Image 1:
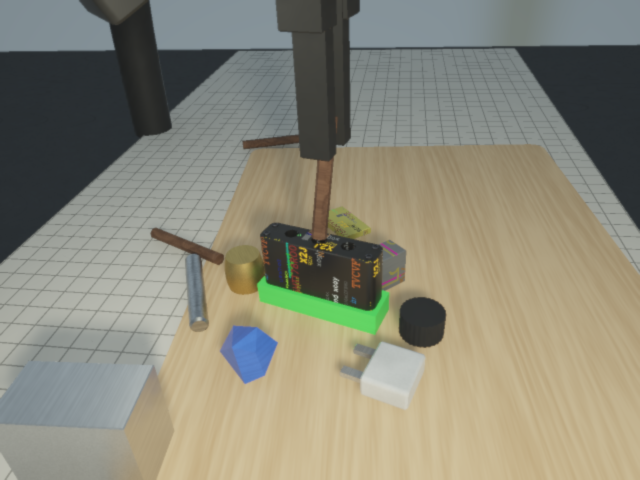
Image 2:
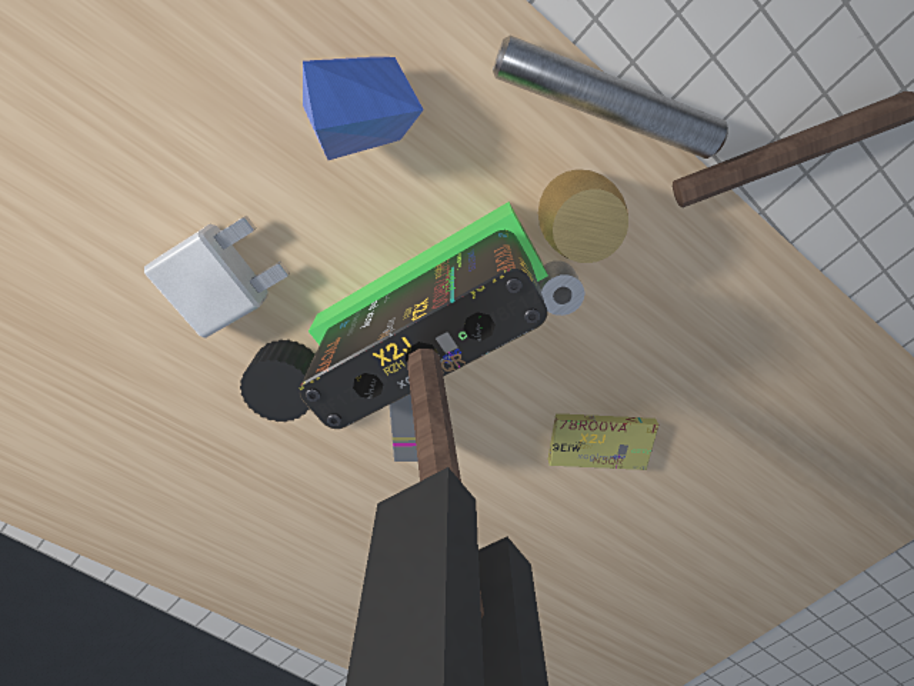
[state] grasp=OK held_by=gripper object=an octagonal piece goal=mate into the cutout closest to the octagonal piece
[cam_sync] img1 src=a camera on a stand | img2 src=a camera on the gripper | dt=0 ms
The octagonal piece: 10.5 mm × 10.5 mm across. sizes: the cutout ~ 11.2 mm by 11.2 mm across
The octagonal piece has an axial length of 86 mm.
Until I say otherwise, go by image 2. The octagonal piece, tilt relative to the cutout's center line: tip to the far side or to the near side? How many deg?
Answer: near side, 13°

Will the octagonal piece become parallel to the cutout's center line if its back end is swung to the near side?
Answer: yes

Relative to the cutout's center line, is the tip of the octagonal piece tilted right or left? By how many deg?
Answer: left, 10°

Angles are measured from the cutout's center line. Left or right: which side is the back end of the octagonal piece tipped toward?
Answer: Right

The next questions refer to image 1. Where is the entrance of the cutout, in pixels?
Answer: (319, 239)

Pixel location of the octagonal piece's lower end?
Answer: (318, 237)

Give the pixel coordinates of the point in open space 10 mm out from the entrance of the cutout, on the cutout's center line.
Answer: (318, 228)

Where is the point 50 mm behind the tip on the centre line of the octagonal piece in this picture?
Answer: (324, 168)

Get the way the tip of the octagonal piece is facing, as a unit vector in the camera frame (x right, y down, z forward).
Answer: [-0.08, 0.94, 0.32]

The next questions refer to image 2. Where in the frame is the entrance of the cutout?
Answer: (422, 357)

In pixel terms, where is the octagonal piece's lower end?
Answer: (423, 360)

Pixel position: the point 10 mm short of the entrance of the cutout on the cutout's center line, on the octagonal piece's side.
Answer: (420, 372)

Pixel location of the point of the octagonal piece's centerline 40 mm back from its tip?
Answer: (436, 455)

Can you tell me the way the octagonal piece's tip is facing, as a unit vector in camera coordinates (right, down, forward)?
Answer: [-0.14, -0.66, 0.74]

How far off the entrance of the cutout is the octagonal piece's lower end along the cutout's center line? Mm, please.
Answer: 2 mm

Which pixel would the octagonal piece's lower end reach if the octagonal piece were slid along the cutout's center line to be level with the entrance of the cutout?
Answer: (423, 357)

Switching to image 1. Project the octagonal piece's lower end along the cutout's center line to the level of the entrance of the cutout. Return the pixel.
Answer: (319, 239)
